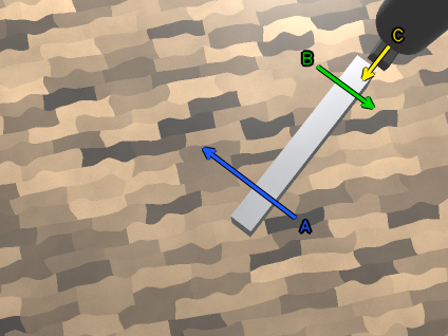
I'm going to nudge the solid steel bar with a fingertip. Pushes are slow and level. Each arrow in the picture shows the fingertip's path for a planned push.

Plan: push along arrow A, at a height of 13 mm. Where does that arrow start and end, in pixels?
From (294, 217) to (204, 149)

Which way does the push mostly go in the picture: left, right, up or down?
left

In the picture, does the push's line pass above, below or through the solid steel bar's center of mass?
Below it

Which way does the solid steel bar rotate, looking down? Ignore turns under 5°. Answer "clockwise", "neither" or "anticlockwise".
clockwise
